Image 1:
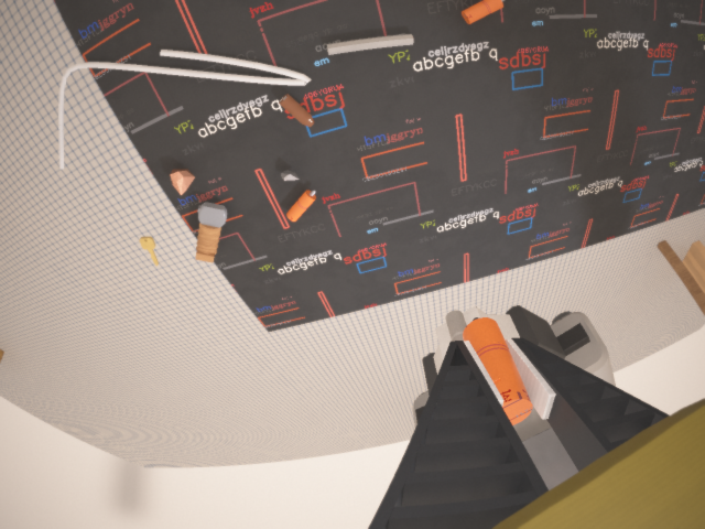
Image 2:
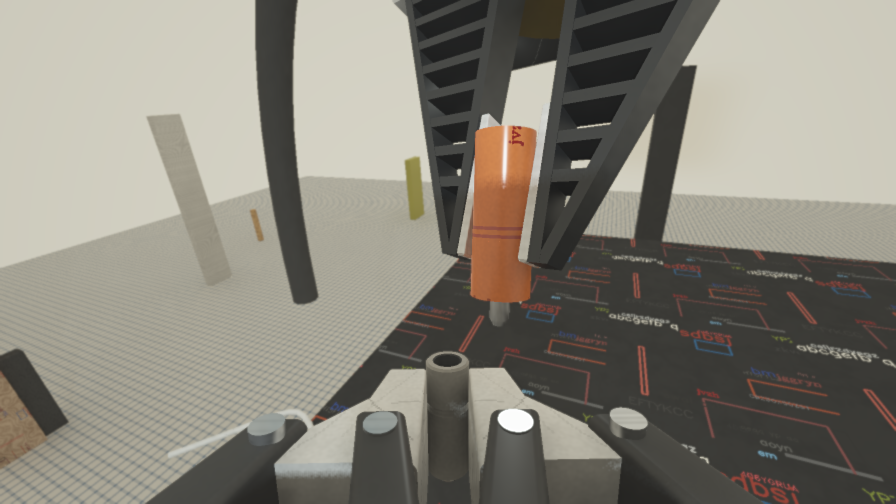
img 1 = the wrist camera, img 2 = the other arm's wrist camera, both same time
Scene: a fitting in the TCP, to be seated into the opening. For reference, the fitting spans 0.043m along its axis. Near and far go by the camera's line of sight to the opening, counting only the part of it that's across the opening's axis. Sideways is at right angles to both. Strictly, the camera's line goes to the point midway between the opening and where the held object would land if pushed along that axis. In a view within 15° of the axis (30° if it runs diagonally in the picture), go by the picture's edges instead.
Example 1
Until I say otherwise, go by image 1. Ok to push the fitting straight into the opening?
Not yet. Tilt the fitting's tail end 4° further from the camera, pivoting on its tip. Shift the fitting 8.0 mm to the left and 18.0 mm further from the camera. Then push it straight in.
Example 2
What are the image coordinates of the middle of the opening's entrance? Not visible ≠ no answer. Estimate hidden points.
(465, 354)
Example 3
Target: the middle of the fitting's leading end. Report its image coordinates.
(476, 320)
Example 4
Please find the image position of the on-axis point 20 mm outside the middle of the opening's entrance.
(477, 393)
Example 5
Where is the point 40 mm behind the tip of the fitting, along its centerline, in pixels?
(507, 404)
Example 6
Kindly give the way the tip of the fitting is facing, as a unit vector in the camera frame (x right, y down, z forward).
[0.02, -0.50, 0.87]
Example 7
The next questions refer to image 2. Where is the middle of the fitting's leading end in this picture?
(498, 324)
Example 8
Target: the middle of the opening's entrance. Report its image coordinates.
(447, 359)
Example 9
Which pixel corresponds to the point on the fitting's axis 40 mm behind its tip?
(505, 149)
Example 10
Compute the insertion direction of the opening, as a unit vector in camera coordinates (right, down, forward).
[0.01, 0.99, 0.17]
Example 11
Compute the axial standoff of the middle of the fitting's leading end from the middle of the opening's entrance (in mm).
0.9 mm
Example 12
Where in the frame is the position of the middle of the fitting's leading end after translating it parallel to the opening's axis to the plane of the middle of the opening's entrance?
(498, 328)
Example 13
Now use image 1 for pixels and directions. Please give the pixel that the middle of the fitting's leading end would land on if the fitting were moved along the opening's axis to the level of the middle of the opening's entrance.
(475, 318)
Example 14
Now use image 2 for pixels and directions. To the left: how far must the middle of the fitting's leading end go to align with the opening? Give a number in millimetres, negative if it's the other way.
10.8
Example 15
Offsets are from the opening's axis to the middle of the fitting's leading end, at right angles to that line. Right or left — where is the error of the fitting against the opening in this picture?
Right
